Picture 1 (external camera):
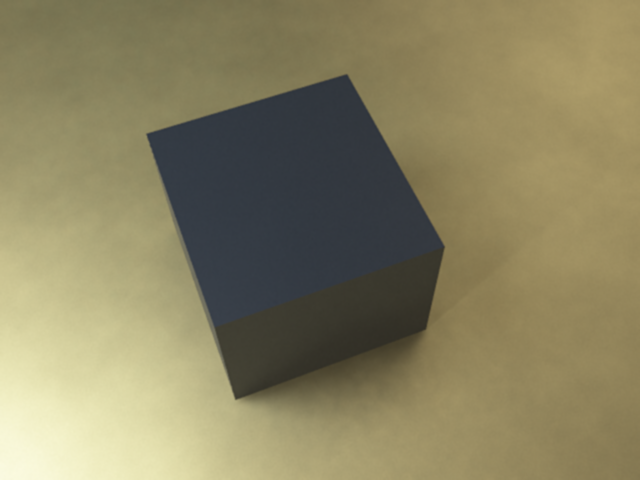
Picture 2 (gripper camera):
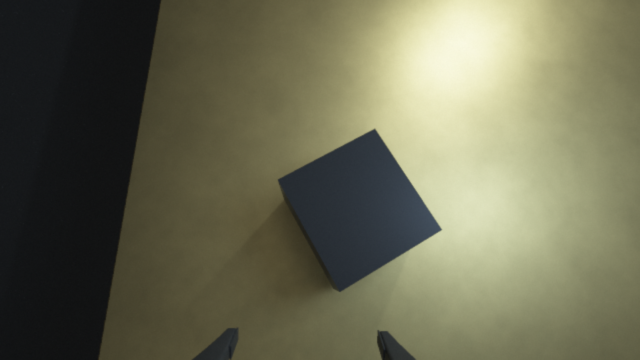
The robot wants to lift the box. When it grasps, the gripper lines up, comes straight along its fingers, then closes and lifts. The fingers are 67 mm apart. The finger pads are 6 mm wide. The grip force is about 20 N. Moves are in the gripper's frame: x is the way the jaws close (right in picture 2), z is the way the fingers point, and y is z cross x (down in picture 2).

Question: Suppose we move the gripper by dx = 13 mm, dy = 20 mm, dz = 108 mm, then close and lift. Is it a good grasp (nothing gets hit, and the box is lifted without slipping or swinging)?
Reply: No.
